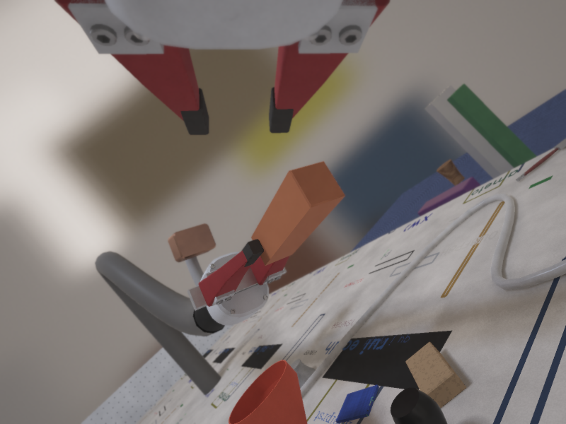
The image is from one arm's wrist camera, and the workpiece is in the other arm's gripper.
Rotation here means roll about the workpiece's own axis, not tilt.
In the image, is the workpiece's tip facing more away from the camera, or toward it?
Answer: Toward

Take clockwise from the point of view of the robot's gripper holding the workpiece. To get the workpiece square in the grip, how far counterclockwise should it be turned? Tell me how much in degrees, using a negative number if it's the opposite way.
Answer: 0
